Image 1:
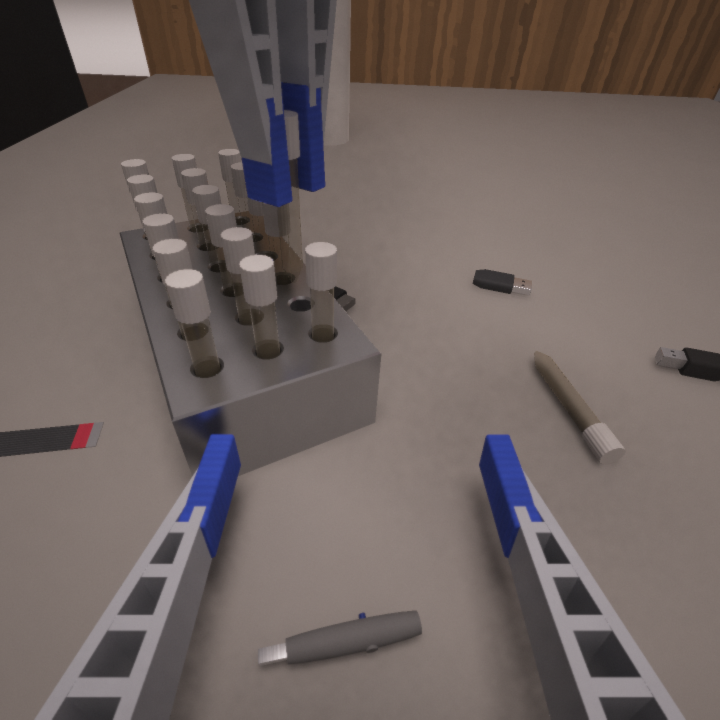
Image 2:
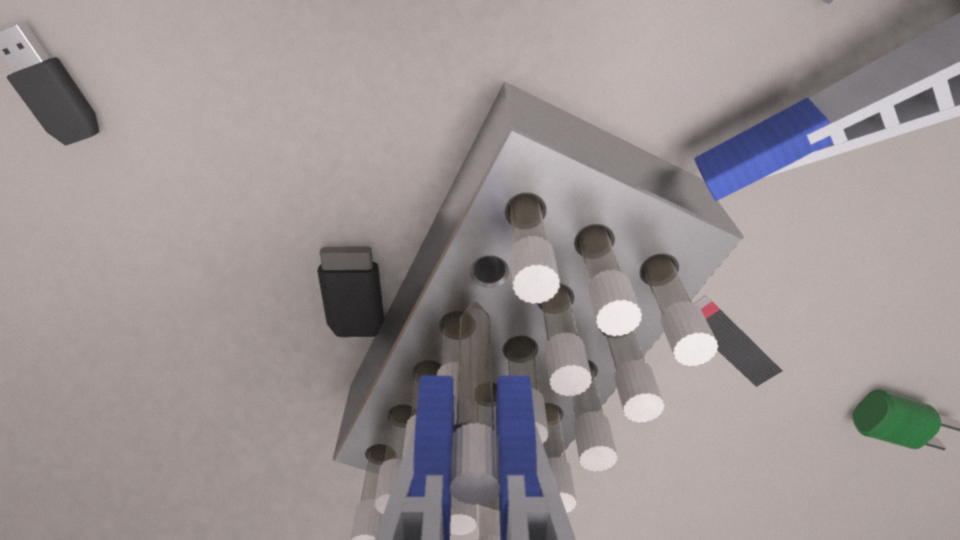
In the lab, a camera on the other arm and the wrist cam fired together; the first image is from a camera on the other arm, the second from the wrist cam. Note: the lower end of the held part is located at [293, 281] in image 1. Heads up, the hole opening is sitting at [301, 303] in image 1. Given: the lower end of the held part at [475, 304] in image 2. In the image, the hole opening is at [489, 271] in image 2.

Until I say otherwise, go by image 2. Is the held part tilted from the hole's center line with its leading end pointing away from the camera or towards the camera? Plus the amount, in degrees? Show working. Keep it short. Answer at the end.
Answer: If it were straight, the held part would be seen about 36° from end-on
It's seen about 36° from end-on
Its tail end leans 36 - 36 = 0°
Answer: 0 degrees

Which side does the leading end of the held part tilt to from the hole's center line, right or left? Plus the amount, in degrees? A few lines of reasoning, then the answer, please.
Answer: Leading end at [475, 304]
50 mm back along its center line: [475, 424]
If it were straight, that would be at [475, 424]
The difference has a component of 0.0 px left
At about 4.05 px/mm, that's 0.0 / 4.05 = 0.0 mm
Its tail end leans asin(0.0 / 50) = 0° that way
Answer: 0 degrees

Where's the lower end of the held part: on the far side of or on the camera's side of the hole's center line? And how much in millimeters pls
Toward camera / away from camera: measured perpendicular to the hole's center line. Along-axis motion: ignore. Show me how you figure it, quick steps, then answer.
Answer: Image 2: leading end at [475, 304], hole at [489, 271]
Image 1: leading end at [293, 281], hole at [301, 303]
Let g be the gap along the axis, d the offset away from image 2's camera, and s the offset to the right in image 2
s ≈ -4.7 mm
In image 2 it looks 10.0 mm out along the axis: 0.55 g + 0.84 d + 0.02 s = 10.0
In image 1 it looks 10.1 mm out along the axis: 0.83 g + 0.38 d - 0.41 s = 10.1
Solving: g = 6.2 mm, d = 8.0 mm
Answer: 8.0 mm to the far side

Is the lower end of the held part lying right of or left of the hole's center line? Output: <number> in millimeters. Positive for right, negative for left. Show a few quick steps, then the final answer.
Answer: Leading end at [475, 304], hole at [489, 271]
Gap along the axis ≈ 6.1 mm
Pushed straight in, it lands at [475, 292]
Its miss has a component of 14.8 px left
Scale that way ≈ 3.13 px/mm
Offset = 14.8 / 3.13 = 4.7 mm
Answer: -4.7
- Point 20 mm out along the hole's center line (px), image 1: [298, 264]
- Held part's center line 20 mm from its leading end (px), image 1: [290, 241]
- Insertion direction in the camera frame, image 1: [-0.04, 0.75, 0.66]
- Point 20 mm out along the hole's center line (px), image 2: [490, 310]
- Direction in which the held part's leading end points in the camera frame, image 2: [0.00, -0.55, 0.84]
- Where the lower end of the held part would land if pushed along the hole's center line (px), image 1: [294, 293]

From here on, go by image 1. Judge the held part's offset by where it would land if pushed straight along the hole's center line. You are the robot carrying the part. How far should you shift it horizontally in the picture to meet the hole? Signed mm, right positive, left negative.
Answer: +2.6 mm

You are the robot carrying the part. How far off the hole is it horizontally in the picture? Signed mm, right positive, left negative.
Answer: -2.6 mm

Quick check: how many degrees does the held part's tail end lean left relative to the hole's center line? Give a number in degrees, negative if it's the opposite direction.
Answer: 0
